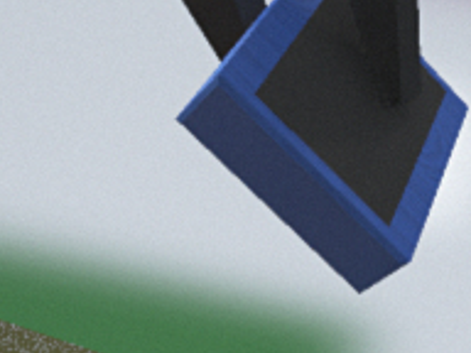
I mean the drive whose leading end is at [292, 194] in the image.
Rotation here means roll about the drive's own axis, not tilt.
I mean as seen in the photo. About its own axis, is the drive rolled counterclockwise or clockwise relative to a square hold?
counterclockwise

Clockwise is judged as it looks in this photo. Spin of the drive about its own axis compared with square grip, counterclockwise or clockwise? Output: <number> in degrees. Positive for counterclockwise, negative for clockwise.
19
